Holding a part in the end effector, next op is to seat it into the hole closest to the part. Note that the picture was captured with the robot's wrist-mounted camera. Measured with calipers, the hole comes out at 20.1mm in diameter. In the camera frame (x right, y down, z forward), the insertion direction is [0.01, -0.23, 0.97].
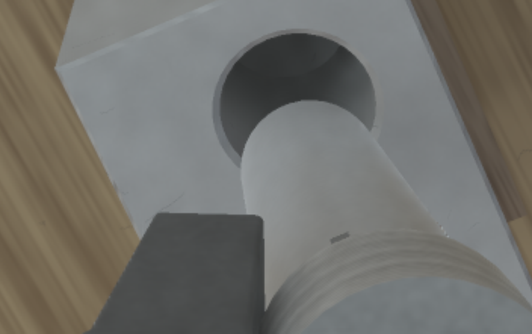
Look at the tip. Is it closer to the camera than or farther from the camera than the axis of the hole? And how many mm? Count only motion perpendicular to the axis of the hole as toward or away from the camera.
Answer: Farther, 0.2 mm

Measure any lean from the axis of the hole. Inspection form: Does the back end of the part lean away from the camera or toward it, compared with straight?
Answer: The back end leans 14° toward the camera.

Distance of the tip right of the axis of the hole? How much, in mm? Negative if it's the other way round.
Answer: 0.3

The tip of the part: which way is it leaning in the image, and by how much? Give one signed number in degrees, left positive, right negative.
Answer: 3°

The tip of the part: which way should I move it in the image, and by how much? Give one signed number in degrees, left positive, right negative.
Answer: -3°

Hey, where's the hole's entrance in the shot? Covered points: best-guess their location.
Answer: (298, 110)

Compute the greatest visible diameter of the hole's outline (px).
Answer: 157 px

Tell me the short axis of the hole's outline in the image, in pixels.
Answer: 146 px

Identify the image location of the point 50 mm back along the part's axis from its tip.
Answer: (360, 287)

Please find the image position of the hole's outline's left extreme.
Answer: (220, 122)

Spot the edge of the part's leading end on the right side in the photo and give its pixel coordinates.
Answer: (371, 158)

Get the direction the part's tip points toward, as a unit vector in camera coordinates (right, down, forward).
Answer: [0.01, 0.02, 1.00]

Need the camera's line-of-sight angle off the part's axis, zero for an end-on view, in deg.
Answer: 12 degrees

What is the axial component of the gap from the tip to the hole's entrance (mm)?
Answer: 17.0 mm

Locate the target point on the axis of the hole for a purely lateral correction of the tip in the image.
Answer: (307, 167)

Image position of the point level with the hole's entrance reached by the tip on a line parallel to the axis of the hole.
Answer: (300, 111)

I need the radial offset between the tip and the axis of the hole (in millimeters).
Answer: 0.4 mm
